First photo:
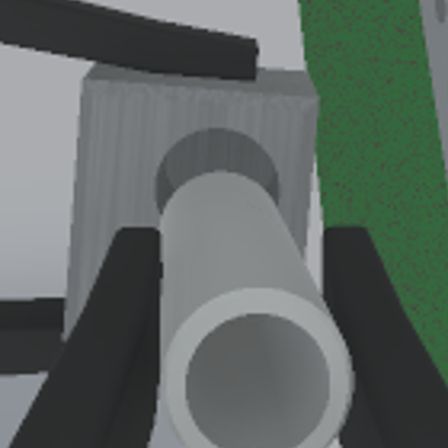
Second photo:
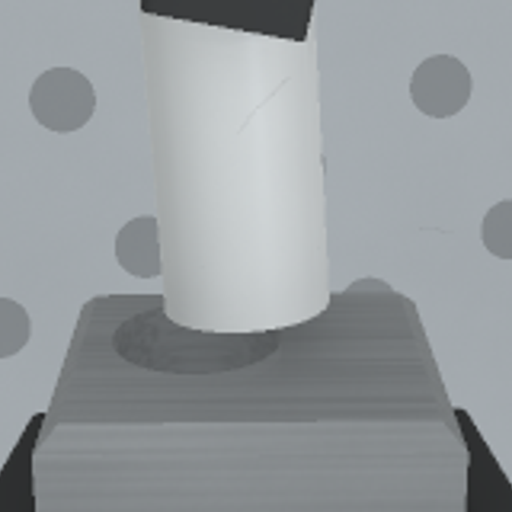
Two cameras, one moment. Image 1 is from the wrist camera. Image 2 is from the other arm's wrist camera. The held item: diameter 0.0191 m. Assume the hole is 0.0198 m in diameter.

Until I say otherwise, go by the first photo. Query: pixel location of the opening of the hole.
(217, 190)
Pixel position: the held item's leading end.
(220, 233)
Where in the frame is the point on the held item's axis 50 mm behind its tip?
(245, 336)
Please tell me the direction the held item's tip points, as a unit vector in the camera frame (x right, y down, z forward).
[-0.05, -0.01, 1.00]
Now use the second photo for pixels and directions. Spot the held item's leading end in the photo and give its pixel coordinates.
(247, 303)
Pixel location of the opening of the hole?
(197, 336)
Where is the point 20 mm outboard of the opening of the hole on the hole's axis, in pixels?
(192, 171)
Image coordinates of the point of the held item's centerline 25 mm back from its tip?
(232, 90)
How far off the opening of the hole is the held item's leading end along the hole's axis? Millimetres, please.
3.6 mm
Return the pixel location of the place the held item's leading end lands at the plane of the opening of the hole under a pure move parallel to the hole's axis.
(247, 331)
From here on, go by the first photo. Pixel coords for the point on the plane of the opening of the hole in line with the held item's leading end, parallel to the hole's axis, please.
(221, 226)
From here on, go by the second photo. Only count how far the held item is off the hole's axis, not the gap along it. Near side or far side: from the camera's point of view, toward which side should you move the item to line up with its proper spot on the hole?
Near side
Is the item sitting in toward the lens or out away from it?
out
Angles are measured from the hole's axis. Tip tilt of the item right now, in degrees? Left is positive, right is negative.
-3°
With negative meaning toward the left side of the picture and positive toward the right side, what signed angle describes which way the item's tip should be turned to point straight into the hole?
-3°
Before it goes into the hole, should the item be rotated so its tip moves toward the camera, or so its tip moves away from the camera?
It should be rotated so its tip moves away from the camera.
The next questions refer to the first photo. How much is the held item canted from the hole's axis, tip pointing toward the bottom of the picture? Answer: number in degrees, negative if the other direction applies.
3
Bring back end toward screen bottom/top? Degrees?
Toward screen bottom, 3°
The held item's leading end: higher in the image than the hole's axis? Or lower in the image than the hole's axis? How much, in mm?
lower, 5.9 mm
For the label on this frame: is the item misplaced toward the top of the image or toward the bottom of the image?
Bottom
